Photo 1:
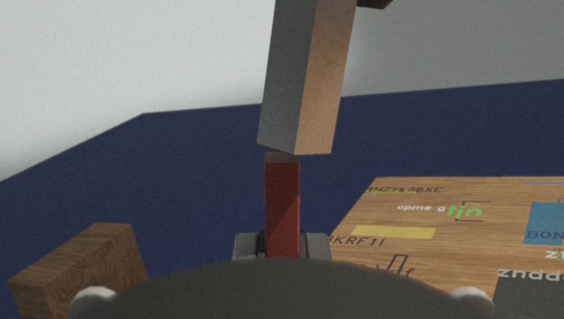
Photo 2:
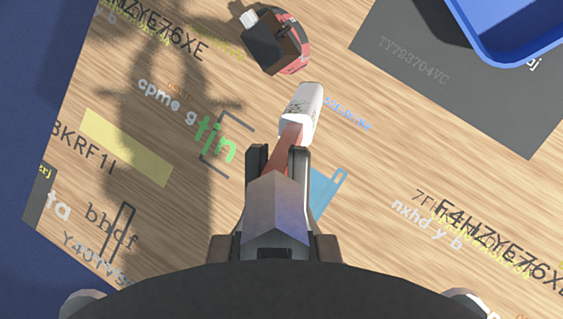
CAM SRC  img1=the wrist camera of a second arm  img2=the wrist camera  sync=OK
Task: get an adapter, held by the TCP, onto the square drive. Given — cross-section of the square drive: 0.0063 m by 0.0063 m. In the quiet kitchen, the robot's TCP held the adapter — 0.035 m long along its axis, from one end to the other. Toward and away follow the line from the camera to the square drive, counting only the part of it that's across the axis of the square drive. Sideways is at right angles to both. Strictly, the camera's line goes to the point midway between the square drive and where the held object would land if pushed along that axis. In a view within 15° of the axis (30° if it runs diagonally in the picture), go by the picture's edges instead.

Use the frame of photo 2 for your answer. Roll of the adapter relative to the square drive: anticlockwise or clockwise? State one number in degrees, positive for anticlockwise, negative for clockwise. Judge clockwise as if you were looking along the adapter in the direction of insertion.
-1

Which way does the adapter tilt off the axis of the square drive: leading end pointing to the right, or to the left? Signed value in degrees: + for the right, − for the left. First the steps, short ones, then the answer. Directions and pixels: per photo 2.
Leading end at [273, 197]
30 mm back along its center line: [274, 252]
If it were straight, that would be at [253, 250]
The difference has a component of 19.7 px to the right
At about 5.02 px/mm, that's 19.7 / 5.02 = 3.9 mm
Its back end leans asin(3.9 / 30) = 7° that way, so its leading end points to the left
Final answer: -7

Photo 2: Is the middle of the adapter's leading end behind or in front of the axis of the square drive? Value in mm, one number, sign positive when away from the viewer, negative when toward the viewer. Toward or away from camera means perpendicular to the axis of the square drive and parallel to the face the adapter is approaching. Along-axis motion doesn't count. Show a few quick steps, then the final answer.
Photo 2: leading end at [273, 197], square drive at [267, 197]
Photo 1: leading end at [293, 143], square drive at [282, 157]
Let g be the gap along the axis, d the offset away from photo 2's camera, and s the offset to the right in photo 2
s ≈ 1.6 mm
In photo 2 it looks -0.6 mm out along the axis: 0.38 g + 0.93 d - 0.01 s = -0.6
In photo 1 it looks 2.5 mm out along the axis: 0.95 g - 0.29 d - 0.1 s = 2.5
Solving: g = 2.3 mm, d = -1.6 mm
Final answer: -1.6

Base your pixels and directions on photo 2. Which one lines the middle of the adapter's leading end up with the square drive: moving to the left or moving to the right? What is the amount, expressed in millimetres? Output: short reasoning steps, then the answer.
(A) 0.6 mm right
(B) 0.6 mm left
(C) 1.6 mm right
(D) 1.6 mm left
Leading end at [273, 197], square drive at [267, 197]
Gap along the axis ≈ 2.3 mm
Pushed straight on, it lands at [275, 194]
Its miss has a component of 6.4 px to the right
Scale that way ≈ 3.93 px/mm
Offset = 6.4 / 3.93 = 1.6 mm
Final answer: D

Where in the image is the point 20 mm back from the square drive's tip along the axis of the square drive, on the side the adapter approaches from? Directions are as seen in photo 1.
[282, 45]

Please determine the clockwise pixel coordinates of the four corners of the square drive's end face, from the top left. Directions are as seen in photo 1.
[265, 151], [298, 151], [299, 162], [264, 162]

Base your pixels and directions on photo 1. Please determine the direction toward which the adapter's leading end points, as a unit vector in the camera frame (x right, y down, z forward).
[-0.14, 0.94, 0.31]

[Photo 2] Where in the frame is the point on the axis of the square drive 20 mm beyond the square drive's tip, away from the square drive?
[253, 229]

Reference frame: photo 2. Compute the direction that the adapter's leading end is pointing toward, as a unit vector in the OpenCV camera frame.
[-0.01, -0.30, 0.96]

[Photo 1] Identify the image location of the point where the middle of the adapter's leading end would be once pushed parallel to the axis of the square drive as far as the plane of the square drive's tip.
[293, 155]

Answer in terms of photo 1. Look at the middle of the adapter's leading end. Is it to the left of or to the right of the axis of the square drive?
Right
